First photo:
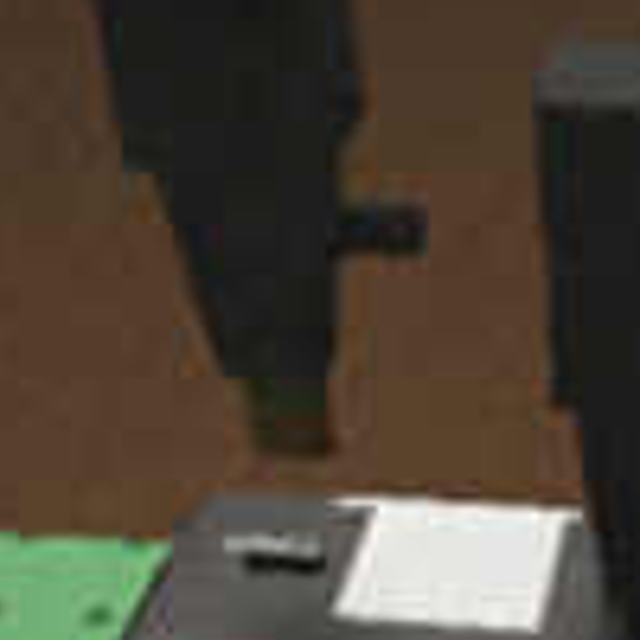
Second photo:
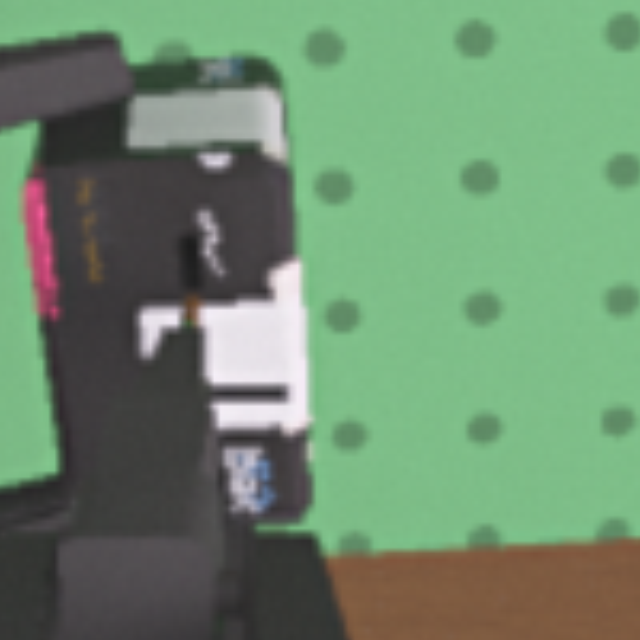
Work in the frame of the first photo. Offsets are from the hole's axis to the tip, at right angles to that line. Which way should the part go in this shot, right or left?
It should go left.
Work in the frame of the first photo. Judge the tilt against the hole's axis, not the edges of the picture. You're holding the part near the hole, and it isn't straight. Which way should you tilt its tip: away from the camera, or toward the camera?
toward
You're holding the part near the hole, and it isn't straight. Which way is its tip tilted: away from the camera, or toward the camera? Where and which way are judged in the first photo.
away
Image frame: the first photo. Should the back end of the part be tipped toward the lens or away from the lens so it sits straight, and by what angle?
Away from the lens, 4°
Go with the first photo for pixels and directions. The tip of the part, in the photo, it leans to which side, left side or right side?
right
